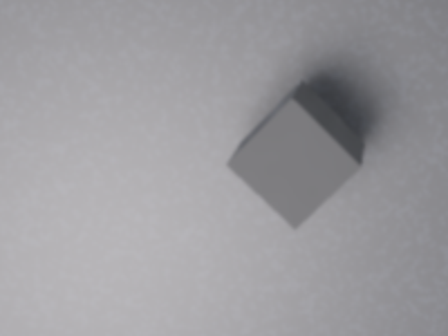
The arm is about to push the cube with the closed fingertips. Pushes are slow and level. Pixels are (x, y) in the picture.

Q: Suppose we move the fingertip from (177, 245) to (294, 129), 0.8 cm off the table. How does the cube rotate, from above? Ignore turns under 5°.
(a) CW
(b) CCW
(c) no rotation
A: a
